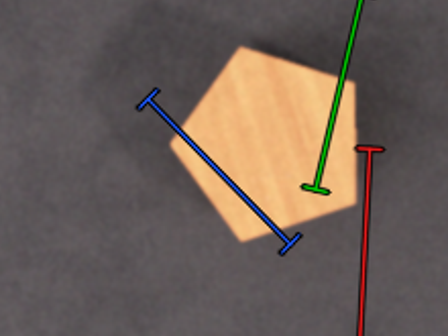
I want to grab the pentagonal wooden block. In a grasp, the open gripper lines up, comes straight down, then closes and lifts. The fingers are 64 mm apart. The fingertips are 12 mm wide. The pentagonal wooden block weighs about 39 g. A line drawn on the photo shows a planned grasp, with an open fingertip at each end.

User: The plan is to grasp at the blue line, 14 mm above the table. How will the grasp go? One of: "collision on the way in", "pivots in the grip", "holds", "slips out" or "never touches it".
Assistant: holds
